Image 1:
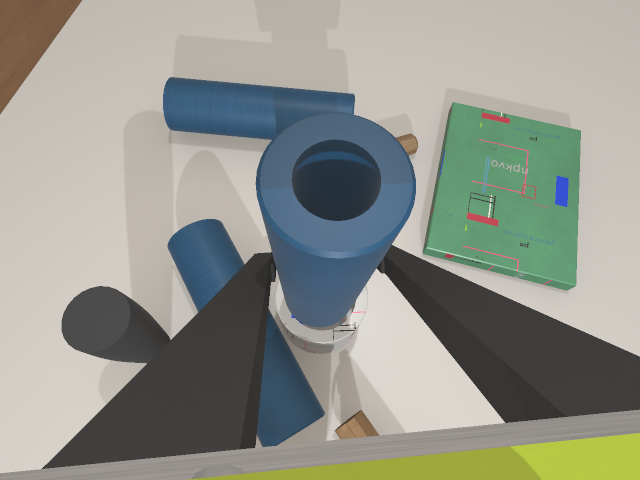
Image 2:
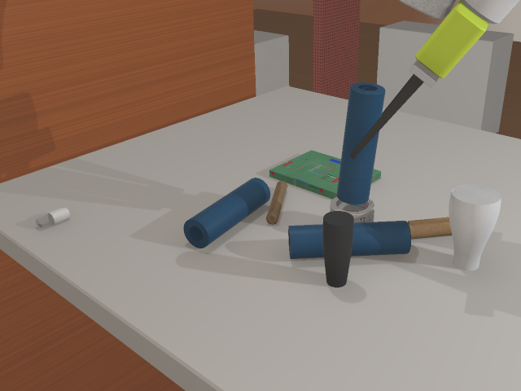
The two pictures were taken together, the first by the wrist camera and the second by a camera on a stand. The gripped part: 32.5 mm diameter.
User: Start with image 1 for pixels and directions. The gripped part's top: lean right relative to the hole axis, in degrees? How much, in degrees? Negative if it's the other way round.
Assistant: 1

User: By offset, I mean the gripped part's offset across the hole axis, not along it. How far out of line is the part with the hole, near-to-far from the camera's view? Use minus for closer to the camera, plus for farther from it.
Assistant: -0.8 mm

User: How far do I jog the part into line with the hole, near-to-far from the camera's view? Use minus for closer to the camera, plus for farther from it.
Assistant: +0.8 mm

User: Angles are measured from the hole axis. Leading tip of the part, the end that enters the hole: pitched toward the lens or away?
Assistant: Away

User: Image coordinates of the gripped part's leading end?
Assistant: (319, 291)

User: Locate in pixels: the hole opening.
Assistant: (321, 296)

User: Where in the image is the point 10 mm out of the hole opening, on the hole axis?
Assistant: (322, 290)

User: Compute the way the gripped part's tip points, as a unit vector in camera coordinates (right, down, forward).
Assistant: [-0.02, 0.30, 0.95]

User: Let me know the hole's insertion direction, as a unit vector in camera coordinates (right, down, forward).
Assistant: [-0.02, 0.38, 0.92]

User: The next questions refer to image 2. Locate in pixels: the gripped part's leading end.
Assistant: (352, 196)

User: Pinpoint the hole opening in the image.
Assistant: (352, 204)

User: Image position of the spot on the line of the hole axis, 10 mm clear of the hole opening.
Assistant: (352, 195)

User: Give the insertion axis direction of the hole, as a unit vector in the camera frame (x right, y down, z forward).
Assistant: [0.03, 0.89, 0.45]

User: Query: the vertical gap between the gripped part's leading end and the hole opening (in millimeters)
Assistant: 9.1 mm

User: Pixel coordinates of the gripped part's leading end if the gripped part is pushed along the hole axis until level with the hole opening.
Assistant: (352, 204)

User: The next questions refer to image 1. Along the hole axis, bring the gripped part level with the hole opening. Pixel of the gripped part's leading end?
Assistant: (318, 297)

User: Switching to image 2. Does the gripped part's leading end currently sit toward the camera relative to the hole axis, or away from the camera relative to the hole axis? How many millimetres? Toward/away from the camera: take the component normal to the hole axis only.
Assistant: toward, 1.6 mm

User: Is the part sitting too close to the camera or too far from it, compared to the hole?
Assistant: Too close
